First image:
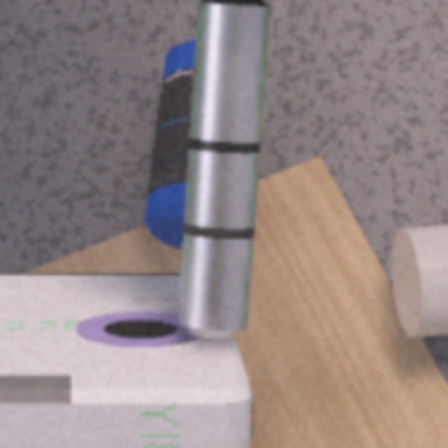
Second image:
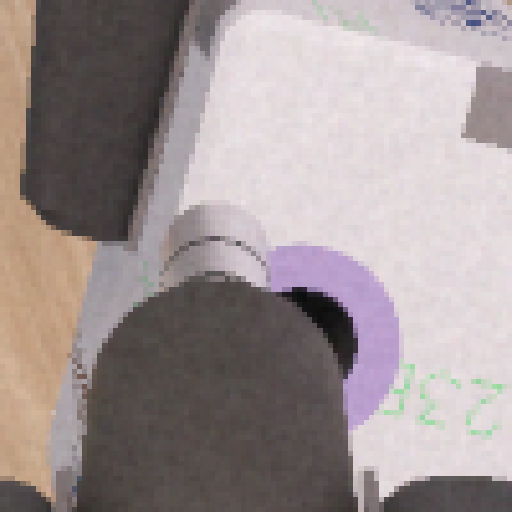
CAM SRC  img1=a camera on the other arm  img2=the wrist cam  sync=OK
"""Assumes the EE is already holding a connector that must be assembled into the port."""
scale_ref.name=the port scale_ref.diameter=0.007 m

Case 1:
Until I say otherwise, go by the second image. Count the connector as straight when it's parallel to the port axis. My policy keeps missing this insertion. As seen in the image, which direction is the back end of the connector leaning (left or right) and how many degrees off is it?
Left, 4.1 degrees
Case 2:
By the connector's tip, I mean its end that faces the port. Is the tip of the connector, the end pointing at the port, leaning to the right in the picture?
Yes
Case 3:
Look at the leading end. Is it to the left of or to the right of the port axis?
left
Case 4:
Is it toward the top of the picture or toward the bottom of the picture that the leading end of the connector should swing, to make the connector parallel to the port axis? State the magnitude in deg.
4.0° down
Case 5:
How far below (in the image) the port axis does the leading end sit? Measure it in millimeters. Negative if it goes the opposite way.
-6.0
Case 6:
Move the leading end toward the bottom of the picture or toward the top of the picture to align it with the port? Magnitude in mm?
6.0 mm down
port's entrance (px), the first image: (140, 329)
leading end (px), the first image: (212, 333)
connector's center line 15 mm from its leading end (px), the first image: (223, 167)
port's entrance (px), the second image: (299, 345)
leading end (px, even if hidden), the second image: (215, 249)
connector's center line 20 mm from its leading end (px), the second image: (216, 346)
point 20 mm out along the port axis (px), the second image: (335, 425)
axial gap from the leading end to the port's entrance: 0.9 mm
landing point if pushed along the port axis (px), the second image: (214, 246)
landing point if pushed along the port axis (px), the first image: (212, 343)
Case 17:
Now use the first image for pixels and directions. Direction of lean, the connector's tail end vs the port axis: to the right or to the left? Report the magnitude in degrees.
2.8° right
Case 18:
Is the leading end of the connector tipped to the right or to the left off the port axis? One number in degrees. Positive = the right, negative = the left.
-2.8
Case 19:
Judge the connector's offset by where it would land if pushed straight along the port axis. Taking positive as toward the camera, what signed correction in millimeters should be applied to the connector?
-4.2 mm
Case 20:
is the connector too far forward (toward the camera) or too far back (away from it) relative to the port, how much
too far forward, 4.2 mm
